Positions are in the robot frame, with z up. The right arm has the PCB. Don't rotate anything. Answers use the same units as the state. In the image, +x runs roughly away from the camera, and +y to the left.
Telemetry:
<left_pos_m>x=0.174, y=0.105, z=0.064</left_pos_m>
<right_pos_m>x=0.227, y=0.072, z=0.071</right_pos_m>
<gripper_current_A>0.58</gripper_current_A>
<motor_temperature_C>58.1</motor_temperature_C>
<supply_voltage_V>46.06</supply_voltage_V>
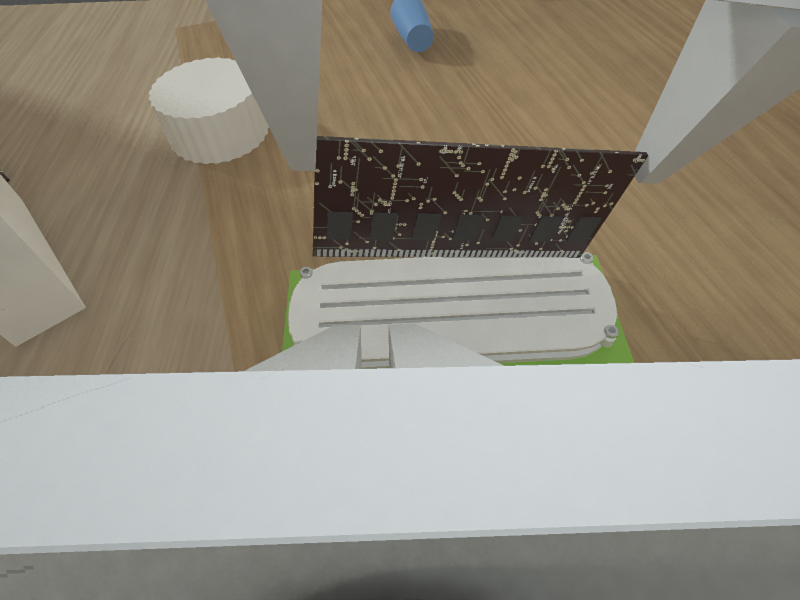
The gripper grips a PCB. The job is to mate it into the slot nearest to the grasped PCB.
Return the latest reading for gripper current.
0.58 A

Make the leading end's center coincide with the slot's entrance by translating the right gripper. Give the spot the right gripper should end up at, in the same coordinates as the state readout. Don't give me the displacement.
x=0.227, y=0.072, z=0.057

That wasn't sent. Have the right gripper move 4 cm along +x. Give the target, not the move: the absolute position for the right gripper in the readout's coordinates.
x=0.267, y=0.072, z=0.071
